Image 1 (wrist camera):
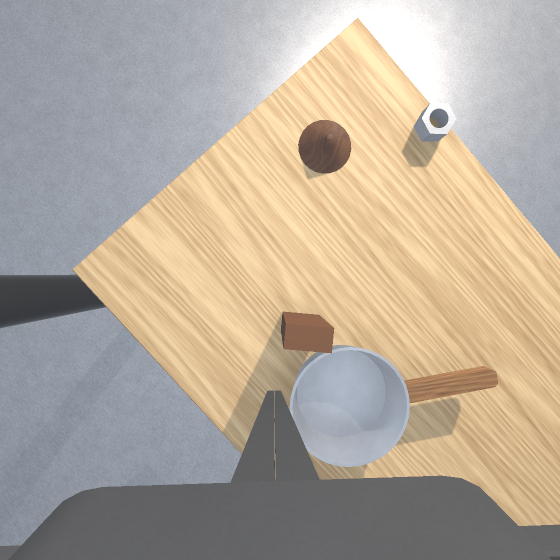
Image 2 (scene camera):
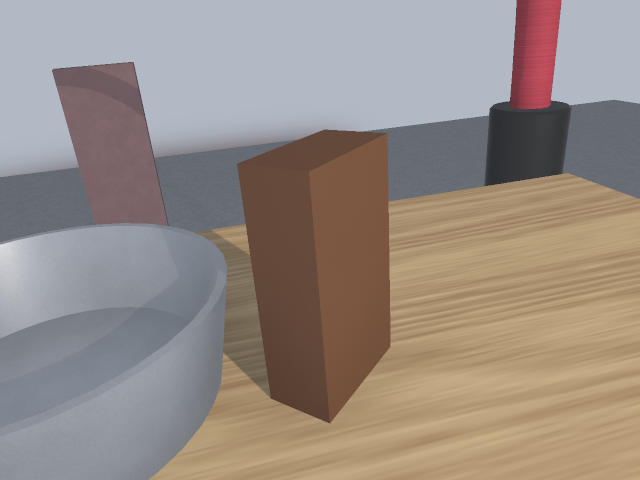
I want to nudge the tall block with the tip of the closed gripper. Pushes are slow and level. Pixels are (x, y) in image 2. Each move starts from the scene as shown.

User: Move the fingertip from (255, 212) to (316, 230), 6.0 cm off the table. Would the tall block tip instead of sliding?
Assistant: Yes

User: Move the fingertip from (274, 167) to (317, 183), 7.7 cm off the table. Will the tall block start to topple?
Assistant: Yes
